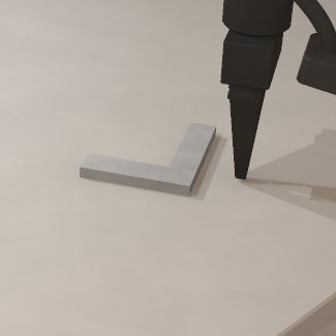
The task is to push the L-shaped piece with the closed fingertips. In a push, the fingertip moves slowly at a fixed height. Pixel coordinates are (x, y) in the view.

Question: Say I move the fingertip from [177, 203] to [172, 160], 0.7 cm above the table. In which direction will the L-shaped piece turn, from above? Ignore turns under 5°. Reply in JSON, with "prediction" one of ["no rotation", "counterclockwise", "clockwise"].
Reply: {"prediction": "counterclockwise"}
